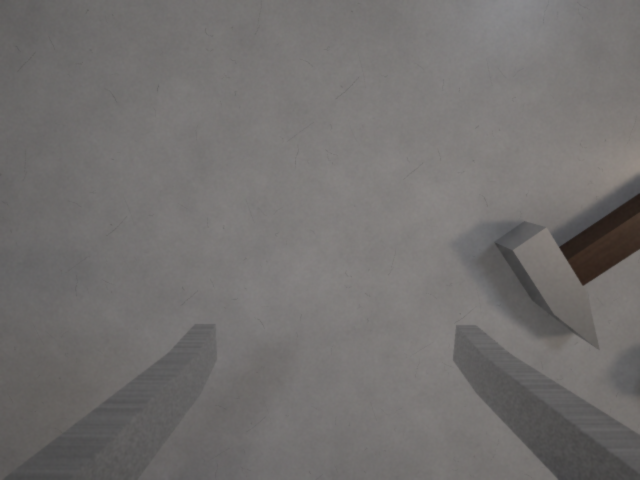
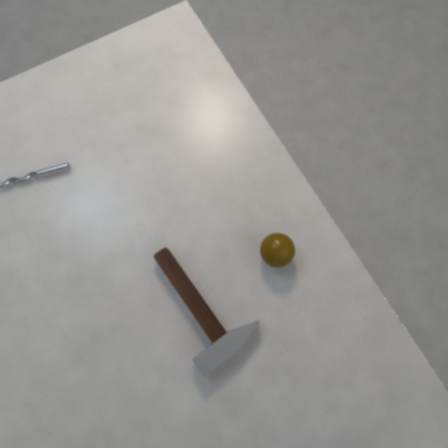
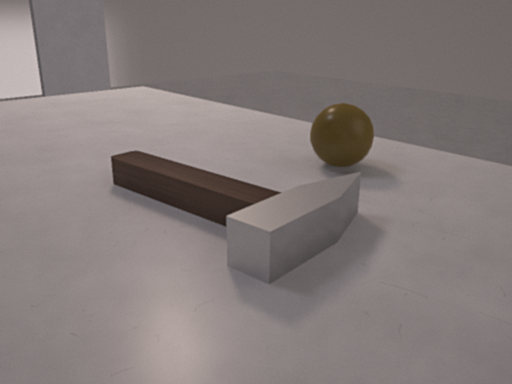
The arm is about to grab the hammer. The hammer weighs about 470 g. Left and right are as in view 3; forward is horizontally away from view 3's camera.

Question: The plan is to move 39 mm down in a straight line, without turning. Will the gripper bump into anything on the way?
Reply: No.
